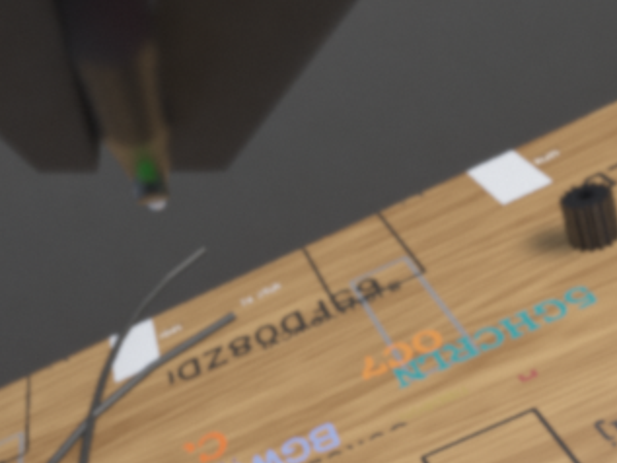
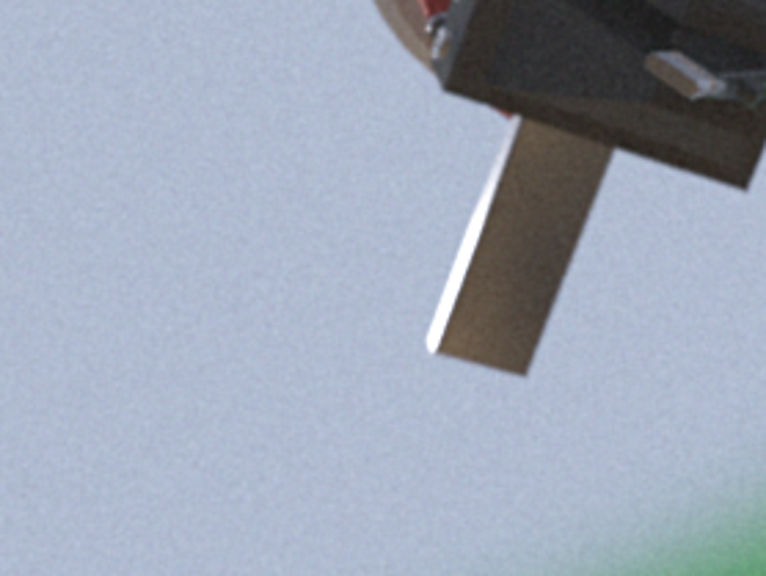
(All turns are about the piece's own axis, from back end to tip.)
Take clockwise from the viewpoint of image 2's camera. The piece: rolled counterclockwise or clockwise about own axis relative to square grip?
Clockwise
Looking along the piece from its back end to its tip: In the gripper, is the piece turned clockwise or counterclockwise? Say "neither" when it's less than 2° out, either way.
Counterclockwise
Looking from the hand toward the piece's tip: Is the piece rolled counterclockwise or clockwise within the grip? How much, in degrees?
Counterclockwise, 10°
